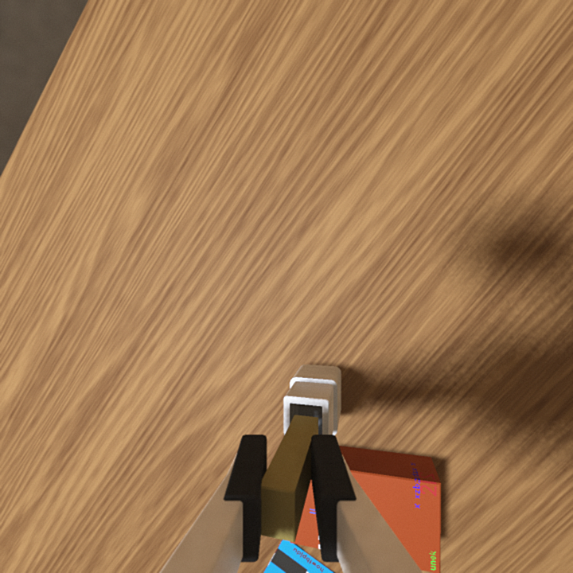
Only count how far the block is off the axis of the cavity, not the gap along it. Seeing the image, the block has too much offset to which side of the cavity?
The right

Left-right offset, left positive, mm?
-1.3 mm

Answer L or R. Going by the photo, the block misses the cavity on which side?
R

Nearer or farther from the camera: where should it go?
nearer

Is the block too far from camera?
Yes

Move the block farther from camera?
No
